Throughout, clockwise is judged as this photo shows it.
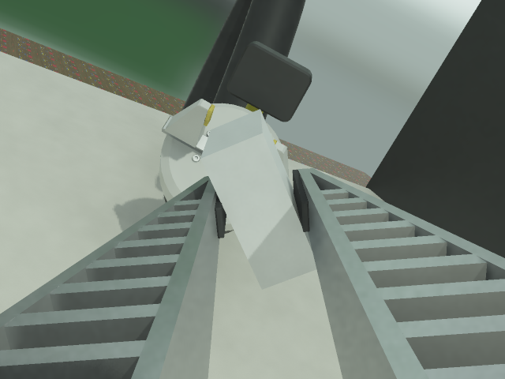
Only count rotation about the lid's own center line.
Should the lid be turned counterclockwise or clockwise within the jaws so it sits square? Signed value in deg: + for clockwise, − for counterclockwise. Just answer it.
18
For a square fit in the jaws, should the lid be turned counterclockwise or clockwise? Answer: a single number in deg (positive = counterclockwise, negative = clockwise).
-18
